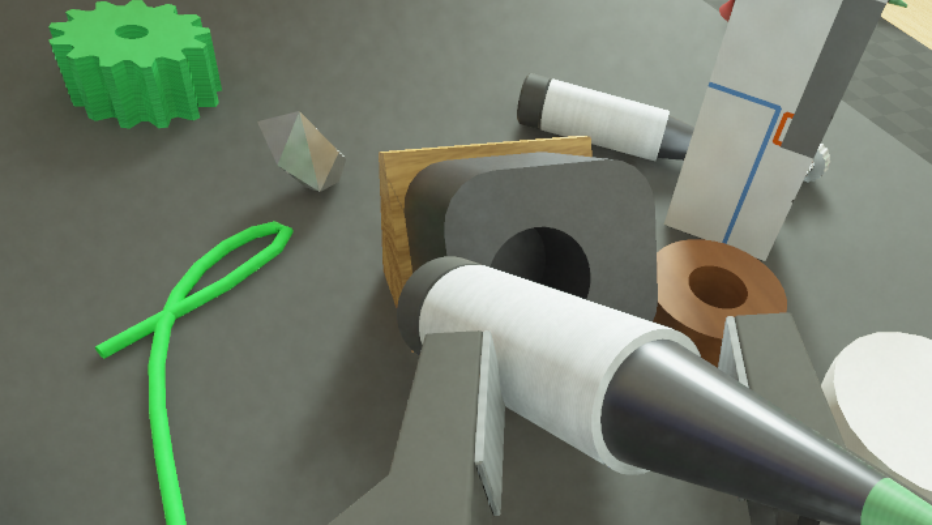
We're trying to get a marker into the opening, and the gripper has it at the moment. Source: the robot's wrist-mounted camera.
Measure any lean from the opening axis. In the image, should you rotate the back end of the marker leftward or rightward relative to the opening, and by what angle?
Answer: Leftward, 13°

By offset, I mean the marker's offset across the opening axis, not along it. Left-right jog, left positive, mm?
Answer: -25.8 mm

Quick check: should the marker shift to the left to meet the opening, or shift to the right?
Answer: It should shift to the right.

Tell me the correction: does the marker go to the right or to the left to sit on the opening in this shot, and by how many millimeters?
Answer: To the right, 25.8 millimeters
